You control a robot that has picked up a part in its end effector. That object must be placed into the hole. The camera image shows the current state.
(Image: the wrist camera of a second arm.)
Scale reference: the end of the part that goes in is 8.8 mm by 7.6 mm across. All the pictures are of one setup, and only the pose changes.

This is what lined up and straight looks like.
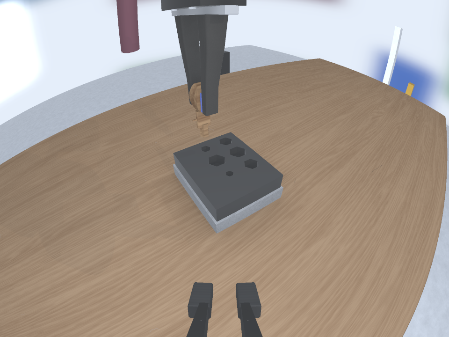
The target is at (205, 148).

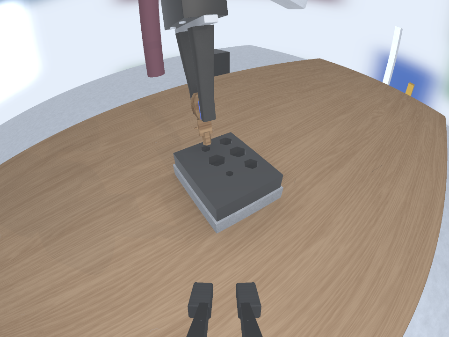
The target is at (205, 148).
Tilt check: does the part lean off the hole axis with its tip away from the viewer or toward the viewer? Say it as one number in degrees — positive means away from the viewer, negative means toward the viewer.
-9

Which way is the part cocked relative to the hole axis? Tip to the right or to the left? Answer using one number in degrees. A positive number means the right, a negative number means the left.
4
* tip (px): (207, 143)
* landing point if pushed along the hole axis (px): (207, 147)

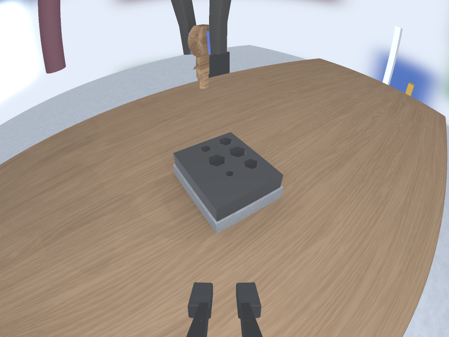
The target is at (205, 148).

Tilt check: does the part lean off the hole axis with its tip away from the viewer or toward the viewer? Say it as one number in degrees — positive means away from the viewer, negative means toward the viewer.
3

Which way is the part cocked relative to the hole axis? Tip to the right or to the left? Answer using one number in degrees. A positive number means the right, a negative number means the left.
-2
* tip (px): (203, 87)
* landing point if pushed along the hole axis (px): (207, 150)

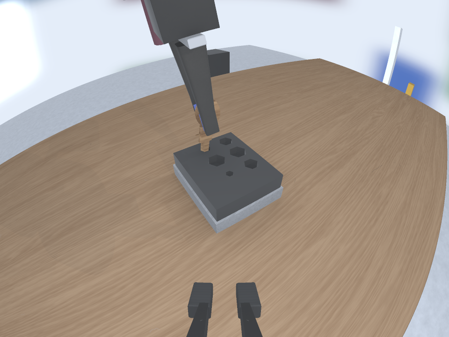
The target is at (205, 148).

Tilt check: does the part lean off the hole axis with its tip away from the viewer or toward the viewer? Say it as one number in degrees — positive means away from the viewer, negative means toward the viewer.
1

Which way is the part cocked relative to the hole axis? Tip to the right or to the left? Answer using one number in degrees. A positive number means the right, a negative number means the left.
-7
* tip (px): (204, 149)
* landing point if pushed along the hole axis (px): (204, 151)

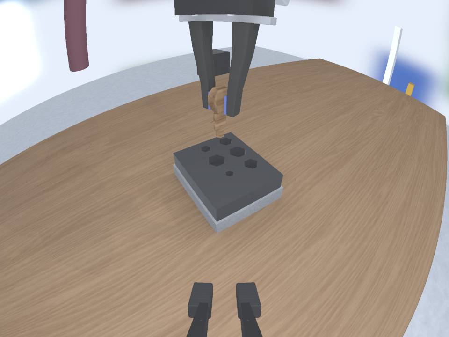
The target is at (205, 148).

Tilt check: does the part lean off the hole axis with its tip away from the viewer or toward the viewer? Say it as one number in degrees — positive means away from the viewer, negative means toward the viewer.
2

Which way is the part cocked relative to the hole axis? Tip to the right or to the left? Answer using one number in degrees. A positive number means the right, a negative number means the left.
-1
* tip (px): (219, 135)
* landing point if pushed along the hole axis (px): (220, 143)

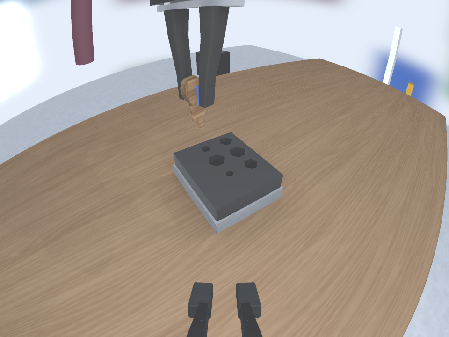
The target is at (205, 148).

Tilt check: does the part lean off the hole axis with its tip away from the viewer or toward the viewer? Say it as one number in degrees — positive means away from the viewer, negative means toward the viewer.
6

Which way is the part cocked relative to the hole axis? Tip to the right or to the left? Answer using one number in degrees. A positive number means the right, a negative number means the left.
6
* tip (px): (200, 127)
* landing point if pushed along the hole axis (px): (202, 145)

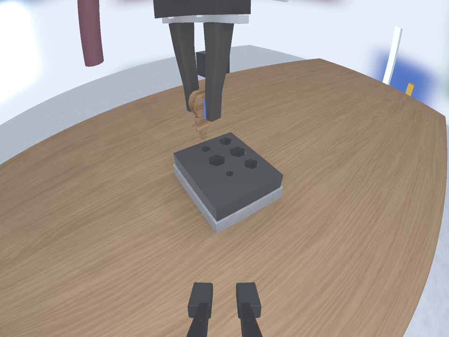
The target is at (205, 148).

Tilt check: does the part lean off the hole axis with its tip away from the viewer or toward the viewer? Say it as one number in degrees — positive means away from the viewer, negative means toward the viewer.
9

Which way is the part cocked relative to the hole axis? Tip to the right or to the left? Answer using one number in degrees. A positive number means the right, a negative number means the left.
-1
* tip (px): (203, 137)
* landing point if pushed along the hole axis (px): (203, 145)

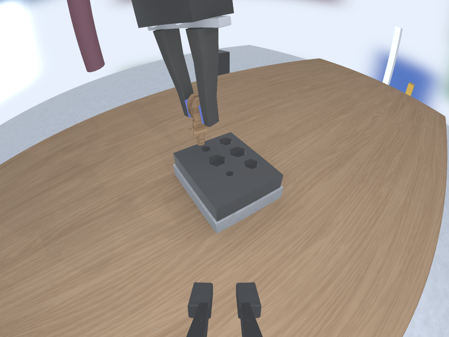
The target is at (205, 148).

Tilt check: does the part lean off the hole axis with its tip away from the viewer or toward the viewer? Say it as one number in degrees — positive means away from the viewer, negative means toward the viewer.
5

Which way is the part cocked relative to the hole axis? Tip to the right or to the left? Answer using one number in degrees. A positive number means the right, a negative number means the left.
-2
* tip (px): (200, 142)
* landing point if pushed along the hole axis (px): (201, 150)
